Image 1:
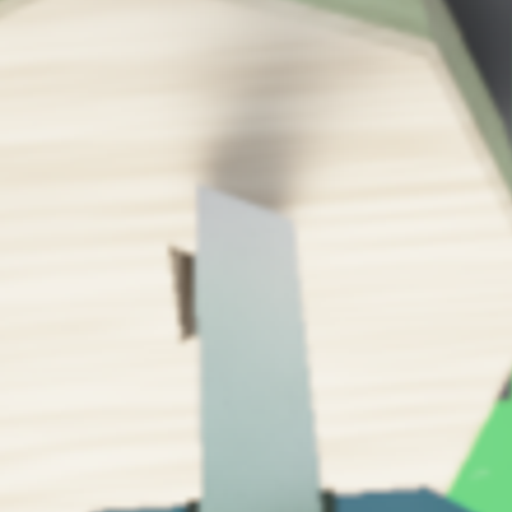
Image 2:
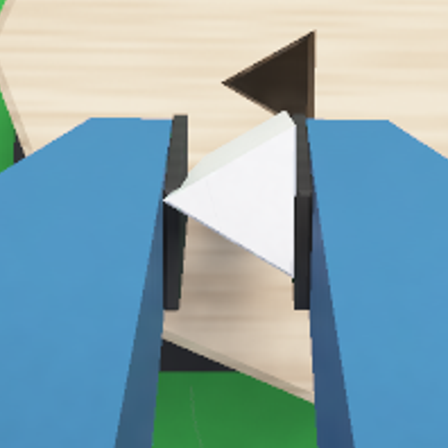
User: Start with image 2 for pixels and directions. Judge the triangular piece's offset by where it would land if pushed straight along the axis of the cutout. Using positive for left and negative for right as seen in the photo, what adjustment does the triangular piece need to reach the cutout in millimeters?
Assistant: -3.4 mm
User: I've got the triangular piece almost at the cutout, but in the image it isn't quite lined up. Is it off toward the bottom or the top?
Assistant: bottom
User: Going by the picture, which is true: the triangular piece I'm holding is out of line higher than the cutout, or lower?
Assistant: lower
